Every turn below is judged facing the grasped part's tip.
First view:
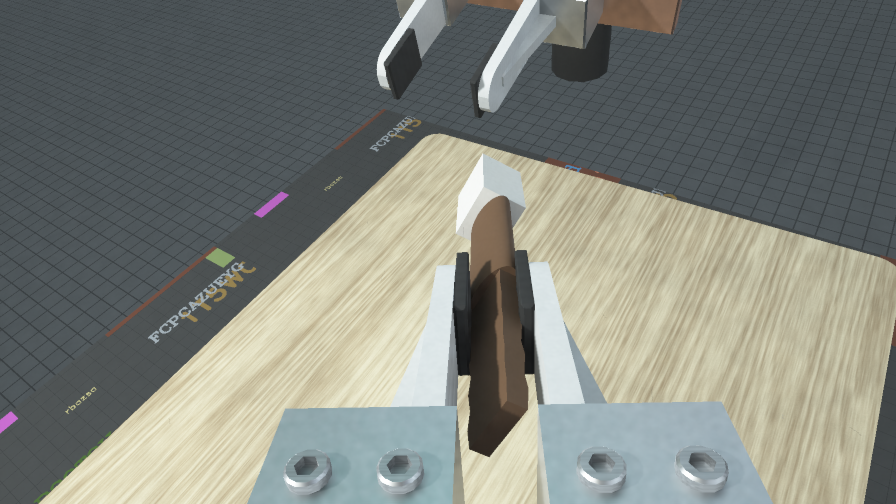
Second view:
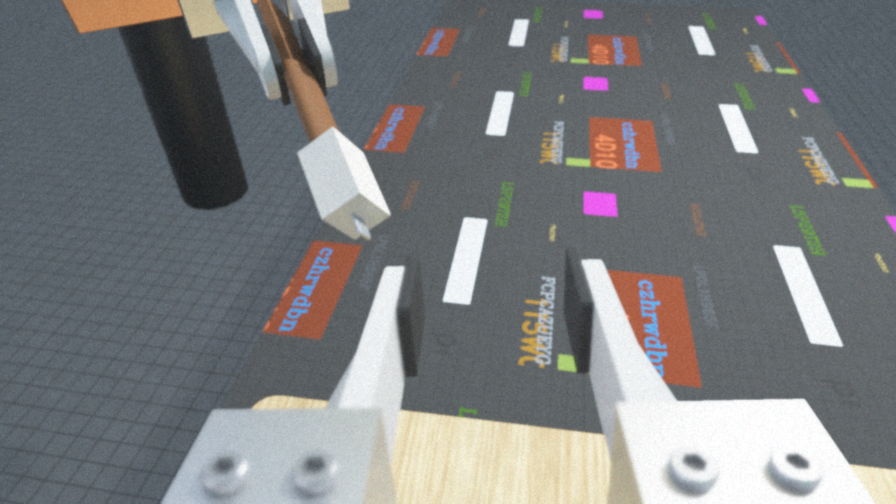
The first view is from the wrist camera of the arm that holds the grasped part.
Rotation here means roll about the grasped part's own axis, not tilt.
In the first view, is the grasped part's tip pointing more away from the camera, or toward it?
away
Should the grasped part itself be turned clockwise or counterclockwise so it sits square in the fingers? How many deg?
31.0° clockwise
